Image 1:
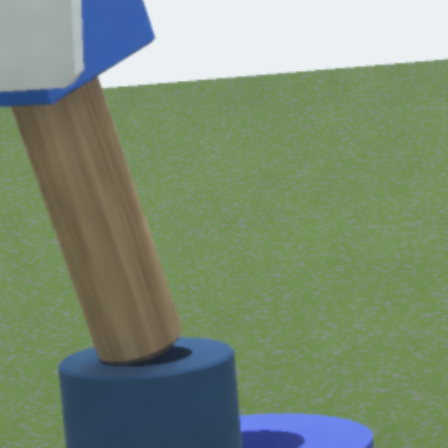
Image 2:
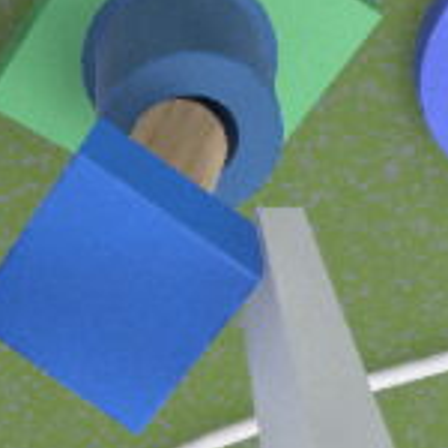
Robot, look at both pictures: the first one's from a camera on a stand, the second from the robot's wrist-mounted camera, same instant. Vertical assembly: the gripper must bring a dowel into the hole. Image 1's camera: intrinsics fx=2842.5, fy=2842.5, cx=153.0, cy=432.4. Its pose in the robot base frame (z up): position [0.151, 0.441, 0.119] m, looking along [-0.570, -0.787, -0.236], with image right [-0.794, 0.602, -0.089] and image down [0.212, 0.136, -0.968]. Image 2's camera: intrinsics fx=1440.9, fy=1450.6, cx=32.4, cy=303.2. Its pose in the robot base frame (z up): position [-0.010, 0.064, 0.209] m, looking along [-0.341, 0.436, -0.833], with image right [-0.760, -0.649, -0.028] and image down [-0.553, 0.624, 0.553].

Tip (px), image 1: (142, 347)
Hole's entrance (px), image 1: (145, 356)
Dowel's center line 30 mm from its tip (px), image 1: (75, 153)
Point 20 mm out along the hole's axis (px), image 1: (133, 217)
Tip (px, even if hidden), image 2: (179, 144)
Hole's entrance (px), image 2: (189, 139)
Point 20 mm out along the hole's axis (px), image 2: (200, 214)
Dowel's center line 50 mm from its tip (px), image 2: (116, 282)
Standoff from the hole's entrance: 2 mm
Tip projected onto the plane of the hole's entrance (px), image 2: (179, 138)
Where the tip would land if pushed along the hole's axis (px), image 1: (143, 358)
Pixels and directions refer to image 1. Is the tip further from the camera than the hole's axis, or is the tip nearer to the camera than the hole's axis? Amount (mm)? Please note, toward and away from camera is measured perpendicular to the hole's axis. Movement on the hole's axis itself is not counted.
Nearer, 1 mm
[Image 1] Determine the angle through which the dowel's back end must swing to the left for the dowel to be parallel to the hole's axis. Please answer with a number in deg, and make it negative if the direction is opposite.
-12.8
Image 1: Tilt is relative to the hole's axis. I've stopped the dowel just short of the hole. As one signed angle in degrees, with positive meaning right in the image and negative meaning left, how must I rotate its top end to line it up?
12.8°
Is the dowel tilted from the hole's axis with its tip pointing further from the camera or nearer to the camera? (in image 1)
Further
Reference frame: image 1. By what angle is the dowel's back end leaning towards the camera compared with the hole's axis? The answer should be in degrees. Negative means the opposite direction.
8.7
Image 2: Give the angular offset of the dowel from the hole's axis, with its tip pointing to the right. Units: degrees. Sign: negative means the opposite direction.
9.3
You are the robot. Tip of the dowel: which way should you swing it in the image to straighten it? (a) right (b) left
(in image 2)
b
